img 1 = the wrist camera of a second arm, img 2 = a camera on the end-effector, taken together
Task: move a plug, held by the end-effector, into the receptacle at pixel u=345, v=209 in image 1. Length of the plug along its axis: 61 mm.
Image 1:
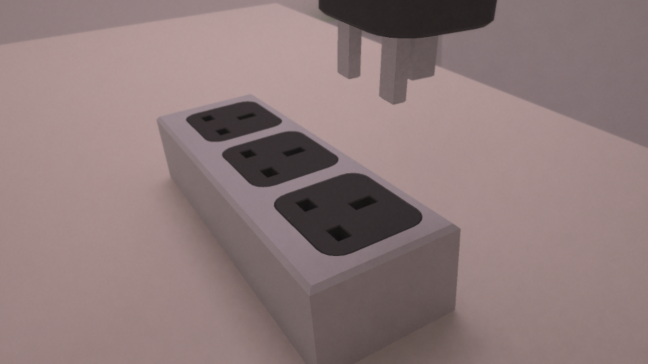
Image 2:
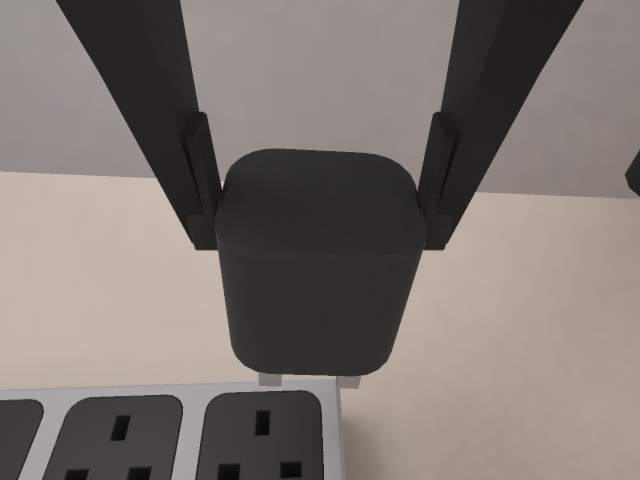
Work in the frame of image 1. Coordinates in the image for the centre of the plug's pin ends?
(397, 81)

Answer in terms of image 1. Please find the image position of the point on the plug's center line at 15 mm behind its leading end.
(401, 27)

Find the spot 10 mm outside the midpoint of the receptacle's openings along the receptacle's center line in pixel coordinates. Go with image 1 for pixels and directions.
(343, 184)

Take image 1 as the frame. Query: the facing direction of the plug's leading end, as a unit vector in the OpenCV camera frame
[0.00, 0.86, 0.51]

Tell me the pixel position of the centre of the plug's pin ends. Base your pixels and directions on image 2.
(309, 353)

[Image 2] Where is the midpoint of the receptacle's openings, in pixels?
(261, 443)

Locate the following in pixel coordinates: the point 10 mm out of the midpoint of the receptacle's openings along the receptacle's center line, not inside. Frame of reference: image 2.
(258, 432)

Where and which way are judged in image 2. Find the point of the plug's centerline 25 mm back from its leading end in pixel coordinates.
(313, 301)

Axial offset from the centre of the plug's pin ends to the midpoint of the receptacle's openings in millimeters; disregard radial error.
48.9 mm

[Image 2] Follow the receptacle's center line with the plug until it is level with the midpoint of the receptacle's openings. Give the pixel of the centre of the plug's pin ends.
(311, 418)

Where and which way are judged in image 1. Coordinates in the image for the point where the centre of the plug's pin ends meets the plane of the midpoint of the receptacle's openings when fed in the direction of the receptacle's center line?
(397, 225)

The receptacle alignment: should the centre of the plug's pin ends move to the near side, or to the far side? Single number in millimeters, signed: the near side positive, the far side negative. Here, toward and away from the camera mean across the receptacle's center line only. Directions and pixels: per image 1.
-10.7

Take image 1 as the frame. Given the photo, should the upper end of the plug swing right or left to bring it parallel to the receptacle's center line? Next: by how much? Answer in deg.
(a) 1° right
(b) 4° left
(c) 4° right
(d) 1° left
b

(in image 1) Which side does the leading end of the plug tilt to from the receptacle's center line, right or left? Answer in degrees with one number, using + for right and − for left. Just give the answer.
-4

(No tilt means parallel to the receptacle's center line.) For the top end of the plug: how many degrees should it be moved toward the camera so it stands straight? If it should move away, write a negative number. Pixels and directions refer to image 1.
-2°

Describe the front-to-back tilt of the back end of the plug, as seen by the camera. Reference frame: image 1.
Leaning toward the camera

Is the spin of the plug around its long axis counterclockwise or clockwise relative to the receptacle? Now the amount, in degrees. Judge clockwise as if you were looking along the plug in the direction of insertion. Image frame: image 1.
2° clockwise

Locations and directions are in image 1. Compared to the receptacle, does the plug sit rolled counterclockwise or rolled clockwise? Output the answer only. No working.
clockwise
